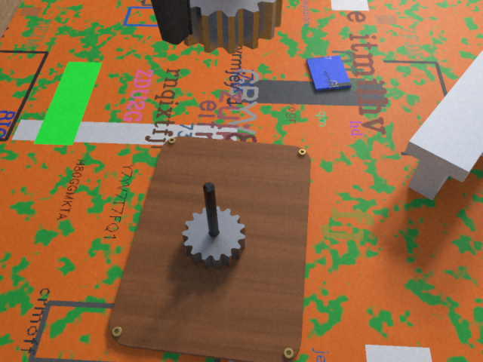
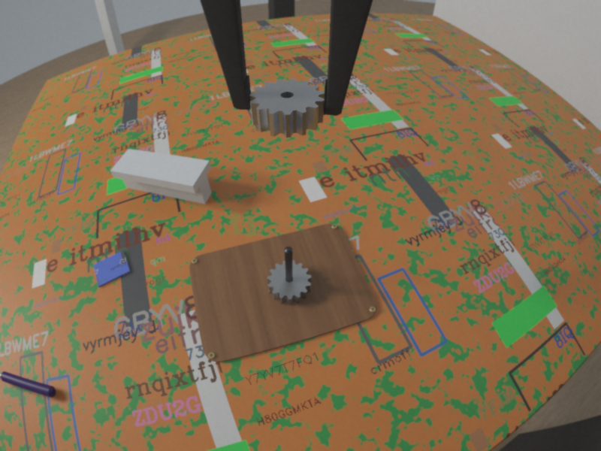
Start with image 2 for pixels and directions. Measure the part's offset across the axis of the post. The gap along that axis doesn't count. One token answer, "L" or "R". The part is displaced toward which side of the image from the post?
R
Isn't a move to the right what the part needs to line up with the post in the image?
No
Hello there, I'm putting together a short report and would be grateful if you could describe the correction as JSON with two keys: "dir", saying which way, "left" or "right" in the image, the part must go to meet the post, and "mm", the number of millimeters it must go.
{"dir": "left", "mm": 0.8}
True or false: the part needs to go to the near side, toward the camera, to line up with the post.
True
